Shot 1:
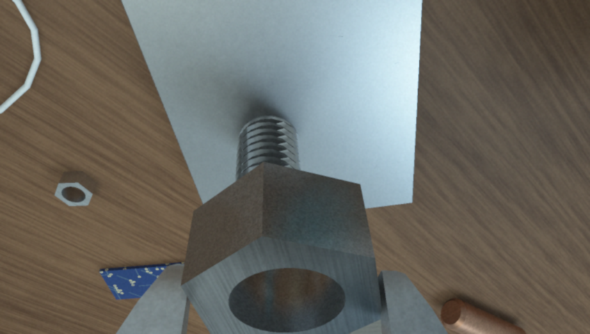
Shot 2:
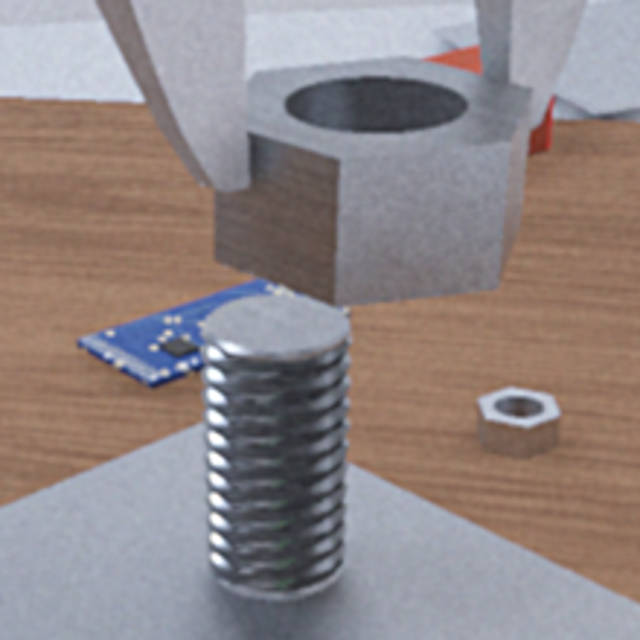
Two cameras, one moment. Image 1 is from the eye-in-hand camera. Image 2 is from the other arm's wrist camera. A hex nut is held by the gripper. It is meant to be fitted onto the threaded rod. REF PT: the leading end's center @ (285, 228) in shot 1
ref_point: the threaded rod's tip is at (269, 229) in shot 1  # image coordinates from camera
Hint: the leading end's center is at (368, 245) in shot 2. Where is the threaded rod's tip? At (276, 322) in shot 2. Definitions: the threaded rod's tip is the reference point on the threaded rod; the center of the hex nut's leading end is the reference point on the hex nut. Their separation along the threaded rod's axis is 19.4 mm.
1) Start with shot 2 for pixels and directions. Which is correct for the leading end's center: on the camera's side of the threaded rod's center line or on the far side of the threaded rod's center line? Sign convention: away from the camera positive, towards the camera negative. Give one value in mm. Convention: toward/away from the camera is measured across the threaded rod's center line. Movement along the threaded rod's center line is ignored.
-21.3
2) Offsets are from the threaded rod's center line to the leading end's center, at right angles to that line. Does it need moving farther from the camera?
Yes.
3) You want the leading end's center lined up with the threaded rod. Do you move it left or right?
Left
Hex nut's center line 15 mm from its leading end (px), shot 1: (286, 293)
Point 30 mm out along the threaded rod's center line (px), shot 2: (276, 101)
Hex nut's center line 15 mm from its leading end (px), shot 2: (374, 121)
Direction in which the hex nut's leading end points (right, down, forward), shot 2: [0.05, 0.87, 0.49]
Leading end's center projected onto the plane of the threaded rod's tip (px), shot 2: (364, 395)
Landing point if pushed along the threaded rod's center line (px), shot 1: (282, 162)
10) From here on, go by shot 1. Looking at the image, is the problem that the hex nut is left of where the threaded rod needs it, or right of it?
It's right of it.
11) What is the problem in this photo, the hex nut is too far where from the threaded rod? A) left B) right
B
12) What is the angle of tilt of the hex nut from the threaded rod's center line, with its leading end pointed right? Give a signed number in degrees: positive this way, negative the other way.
1
